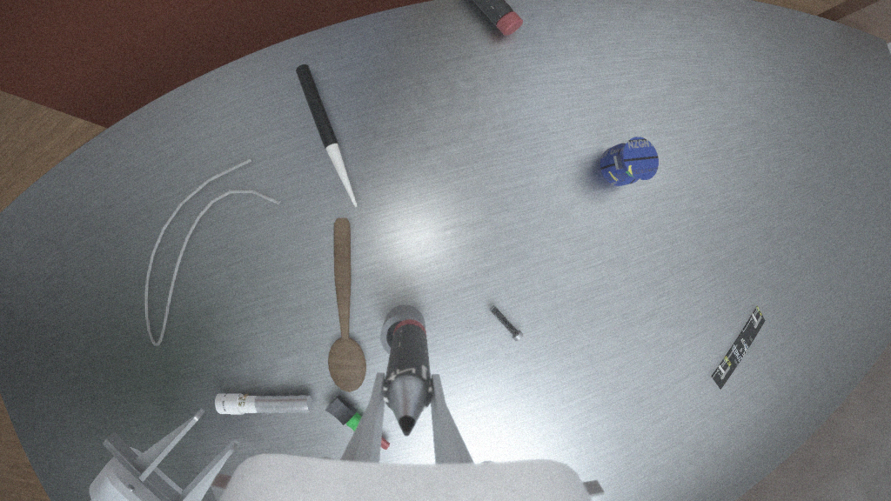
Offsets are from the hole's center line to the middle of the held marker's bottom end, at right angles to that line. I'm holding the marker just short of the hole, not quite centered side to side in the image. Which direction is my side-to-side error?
Rightward.

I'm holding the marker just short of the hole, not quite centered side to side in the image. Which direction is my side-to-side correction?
Leftward.

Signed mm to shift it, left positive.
4 mm

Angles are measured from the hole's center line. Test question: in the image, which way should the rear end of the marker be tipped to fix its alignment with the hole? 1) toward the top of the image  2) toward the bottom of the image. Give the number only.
1

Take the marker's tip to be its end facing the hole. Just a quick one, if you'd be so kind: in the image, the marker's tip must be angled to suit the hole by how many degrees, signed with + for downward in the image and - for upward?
+3°

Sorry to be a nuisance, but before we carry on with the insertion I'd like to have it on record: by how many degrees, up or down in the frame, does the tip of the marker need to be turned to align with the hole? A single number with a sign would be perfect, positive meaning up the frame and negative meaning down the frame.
-3°

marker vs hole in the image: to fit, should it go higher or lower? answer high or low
low

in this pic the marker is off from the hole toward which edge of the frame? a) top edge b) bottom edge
a
